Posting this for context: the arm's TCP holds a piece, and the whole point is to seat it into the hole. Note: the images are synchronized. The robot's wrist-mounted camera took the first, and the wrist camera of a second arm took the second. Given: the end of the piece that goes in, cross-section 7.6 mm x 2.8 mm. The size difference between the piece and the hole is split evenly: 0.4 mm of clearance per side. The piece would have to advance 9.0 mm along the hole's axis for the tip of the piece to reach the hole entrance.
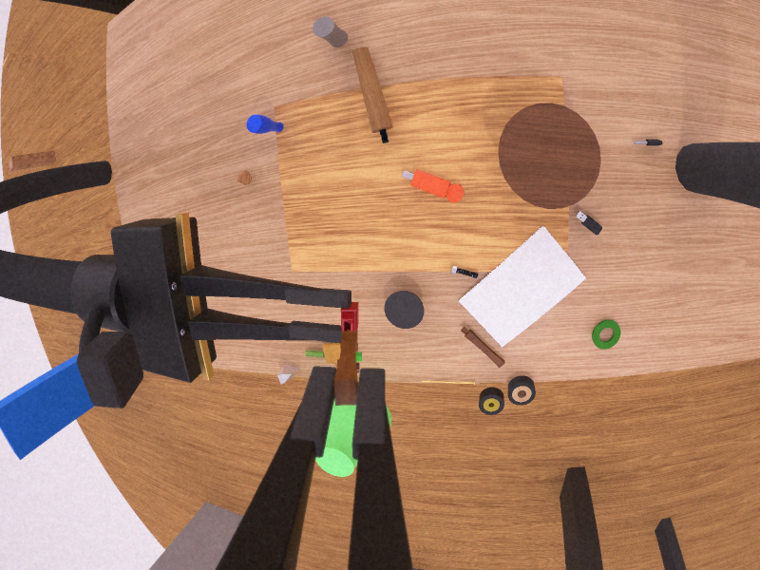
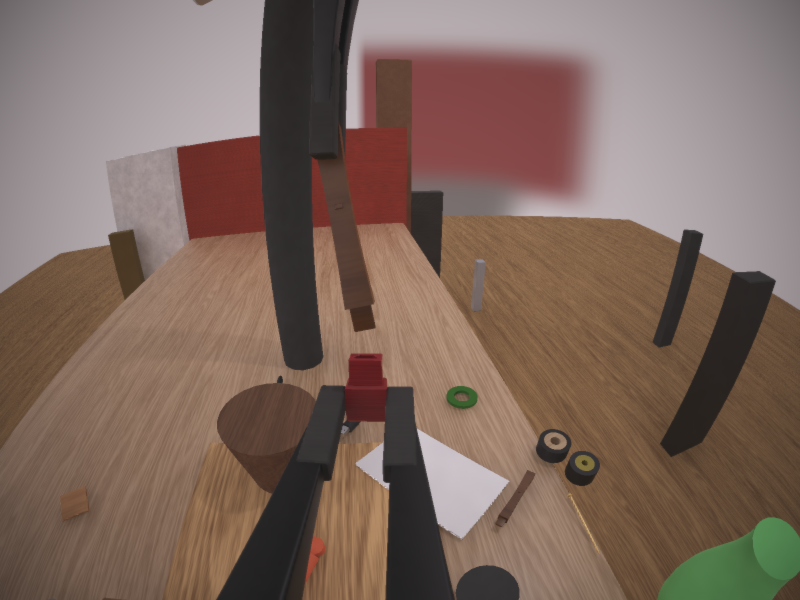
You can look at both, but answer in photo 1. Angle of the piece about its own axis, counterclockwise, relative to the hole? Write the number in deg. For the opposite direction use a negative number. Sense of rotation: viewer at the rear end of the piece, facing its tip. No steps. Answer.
2
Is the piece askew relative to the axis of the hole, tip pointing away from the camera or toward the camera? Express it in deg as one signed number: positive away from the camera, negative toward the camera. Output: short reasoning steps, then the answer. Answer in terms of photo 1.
Tip at [350, 335]
50 mm back along its center line: [347, 368]
If it were straight, that would be at [340, 389]
The difference has a component of 19.9 px toward the camera
At about 1.95 px/mm, that's 19.9 / 1.95 = 10.2 mm
Its rear end leans asin(10.2 / 50) = 12° that way, so its tip points away from the camera
Answer: 12
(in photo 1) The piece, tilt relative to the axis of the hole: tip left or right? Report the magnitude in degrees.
Left, 2°
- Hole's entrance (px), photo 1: [347, 328]
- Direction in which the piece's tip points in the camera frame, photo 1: [-0.06, -0.13, 0.99]
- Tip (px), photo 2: [365, 329]
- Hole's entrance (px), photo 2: [365, 356]
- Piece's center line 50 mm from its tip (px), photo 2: [337, 188]
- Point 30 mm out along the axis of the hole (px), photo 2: [363, 270]
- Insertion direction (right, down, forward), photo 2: [0.00, 0.98, 0.19]
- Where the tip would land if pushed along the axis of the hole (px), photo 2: [366, 354]
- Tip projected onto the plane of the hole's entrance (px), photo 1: [351, 328]
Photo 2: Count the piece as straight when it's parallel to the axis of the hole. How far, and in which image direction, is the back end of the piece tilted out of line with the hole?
11° to the left
